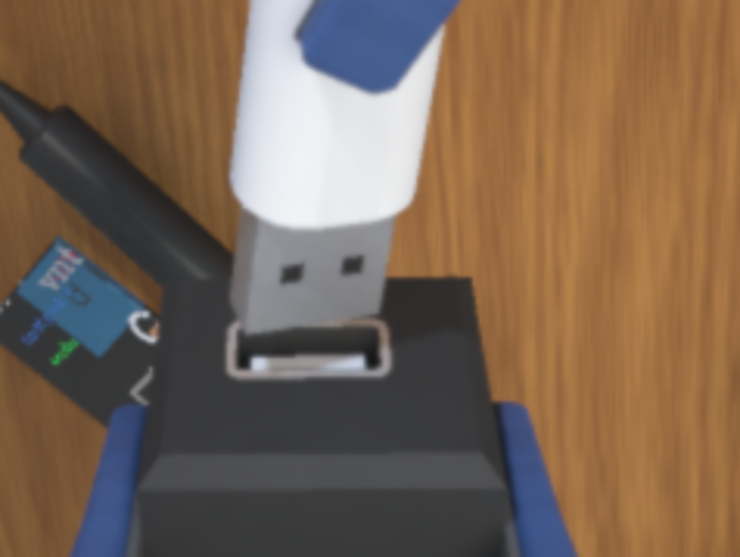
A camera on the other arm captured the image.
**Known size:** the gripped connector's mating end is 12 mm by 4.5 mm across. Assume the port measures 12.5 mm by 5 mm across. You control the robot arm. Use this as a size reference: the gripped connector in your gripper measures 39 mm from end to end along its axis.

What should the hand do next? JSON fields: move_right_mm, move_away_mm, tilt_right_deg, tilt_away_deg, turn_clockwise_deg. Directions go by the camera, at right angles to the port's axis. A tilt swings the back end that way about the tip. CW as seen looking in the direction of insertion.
{"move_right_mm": 0.2, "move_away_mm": 0.9, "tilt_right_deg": -8, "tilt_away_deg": -4, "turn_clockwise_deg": 20}
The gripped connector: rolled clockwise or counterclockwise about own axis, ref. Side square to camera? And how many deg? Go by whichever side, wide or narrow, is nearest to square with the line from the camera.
counterclockwise, 26.3°
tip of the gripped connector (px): (304, 307)
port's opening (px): (308, 348)
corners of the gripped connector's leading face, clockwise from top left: (228, 299), (359, 280), (380, 315), (244, 337)
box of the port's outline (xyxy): [234, 325, 382, 371]
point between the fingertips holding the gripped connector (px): (337, 9)
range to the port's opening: 12.1 cm
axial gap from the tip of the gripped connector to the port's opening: 5.4 mm
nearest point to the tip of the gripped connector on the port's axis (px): (307, 300)
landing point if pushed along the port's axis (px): (305, 355)
